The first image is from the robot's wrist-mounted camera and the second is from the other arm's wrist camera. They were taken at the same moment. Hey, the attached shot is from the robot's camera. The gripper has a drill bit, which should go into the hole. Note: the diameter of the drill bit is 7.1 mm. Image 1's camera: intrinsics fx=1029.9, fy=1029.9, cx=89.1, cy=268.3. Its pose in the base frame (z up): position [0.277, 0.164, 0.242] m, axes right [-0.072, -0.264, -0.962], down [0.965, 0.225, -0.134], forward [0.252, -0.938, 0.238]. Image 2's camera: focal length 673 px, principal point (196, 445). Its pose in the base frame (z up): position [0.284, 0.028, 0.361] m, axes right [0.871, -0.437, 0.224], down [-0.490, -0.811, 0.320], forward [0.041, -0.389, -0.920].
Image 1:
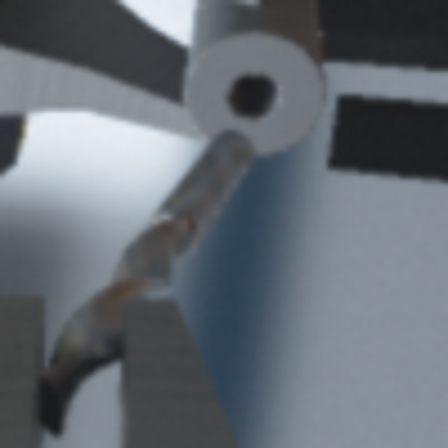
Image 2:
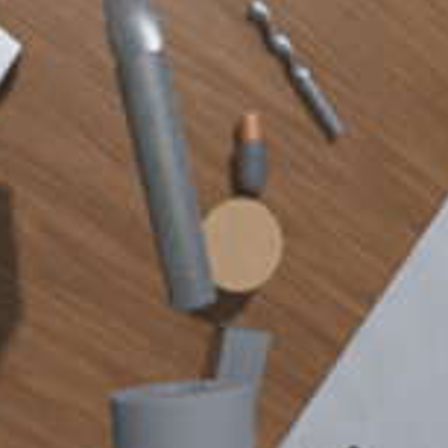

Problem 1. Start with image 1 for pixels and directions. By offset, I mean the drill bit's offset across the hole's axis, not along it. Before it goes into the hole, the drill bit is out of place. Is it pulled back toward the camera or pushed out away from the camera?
Pushed out

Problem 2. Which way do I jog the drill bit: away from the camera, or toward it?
toward

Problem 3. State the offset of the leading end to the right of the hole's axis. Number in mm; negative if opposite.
-3.2

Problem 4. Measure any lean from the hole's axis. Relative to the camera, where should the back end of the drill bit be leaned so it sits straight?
Away from the camera

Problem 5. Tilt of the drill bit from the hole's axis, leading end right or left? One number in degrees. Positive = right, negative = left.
+13

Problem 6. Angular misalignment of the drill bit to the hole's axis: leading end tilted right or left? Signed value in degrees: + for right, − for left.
+13

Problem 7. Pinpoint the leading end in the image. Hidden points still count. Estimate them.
(232, 150)

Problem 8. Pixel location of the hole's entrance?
(254, 97)

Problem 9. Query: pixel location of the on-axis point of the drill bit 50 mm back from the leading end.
(127, 295)

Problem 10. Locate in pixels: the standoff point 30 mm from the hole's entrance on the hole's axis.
(253, 200)

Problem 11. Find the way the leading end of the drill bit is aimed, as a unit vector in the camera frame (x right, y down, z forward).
[0.36, -0.42, 0.83]

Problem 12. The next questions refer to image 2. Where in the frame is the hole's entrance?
(180, 388)

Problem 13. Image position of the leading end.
(193, 304)

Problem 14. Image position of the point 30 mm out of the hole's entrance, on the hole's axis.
(163, 186)

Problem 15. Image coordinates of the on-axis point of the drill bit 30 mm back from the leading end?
(145, 81)

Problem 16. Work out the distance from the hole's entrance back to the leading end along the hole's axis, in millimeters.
12.7 mm

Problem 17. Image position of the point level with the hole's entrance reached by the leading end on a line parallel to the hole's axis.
(200, 389)

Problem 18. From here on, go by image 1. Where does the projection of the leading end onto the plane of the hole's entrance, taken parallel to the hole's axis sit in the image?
(234, 110)

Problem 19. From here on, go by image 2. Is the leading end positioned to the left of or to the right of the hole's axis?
right

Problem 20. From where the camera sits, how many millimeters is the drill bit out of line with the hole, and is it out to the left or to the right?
3.1 mm, to the right

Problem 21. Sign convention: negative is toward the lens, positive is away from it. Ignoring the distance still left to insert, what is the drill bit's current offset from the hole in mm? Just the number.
-2.5

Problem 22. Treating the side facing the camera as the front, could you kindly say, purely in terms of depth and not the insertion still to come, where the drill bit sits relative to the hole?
In front of it
